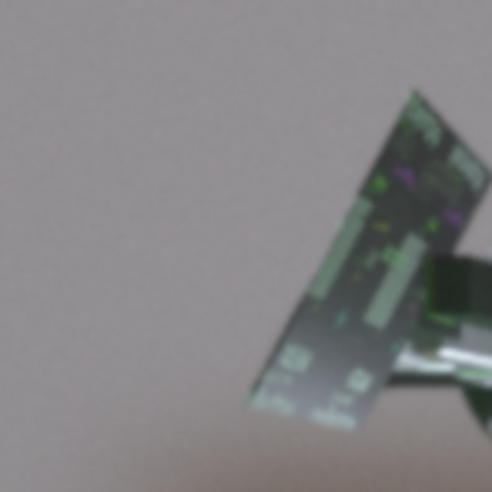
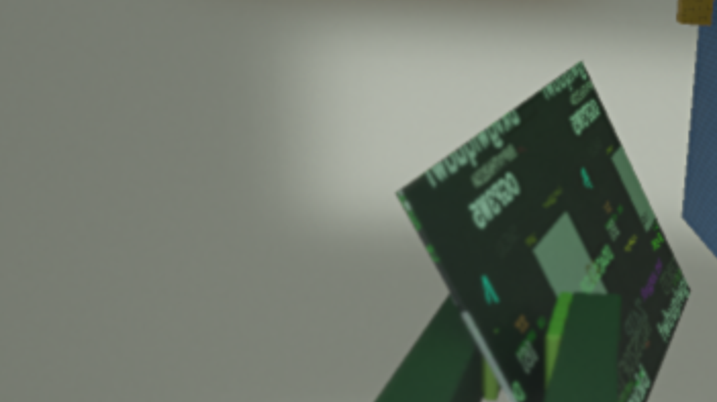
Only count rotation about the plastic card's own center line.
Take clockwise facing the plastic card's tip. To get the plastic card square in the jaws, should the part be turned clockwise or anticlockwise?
Anticlockwise

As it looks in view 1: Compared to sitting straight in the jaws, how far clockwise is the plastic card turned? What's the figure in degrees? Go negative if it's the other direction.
28

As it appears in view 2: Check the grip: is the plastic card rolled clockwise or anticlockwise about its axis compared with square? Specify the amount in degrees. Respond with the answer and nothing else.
Anticlockwise, 28°

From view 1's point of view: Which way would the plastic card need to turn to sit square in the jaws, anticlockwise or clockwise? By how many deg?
Anticlockwise, 28°
